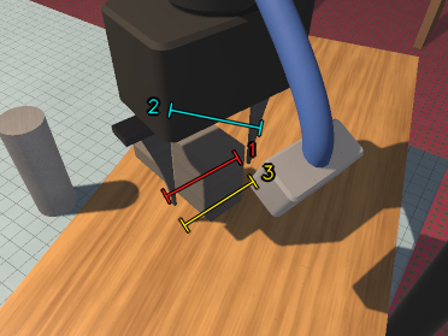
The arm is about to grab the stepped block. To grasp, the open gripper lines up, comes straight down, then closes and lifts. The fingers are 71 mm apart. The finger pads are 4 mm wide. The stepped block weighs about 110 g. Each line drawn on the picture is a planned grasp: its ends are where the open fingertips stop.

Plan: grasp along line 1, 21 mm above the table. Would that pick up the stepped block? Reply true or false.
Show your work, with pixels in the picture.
Open fingertips: (166, 196) and (237, 157)
Way in: clear.
The fingers overlap it by 39 mm from their tips.
Width at the pads: 33 mm
Once gripped, the pads press on it about 5° from head-on.
Weight: about 110 g
Center of mass: (197, 167), 8 mm horizontally from the middle of where it's gripped
The pads can hold that.
Answer: true
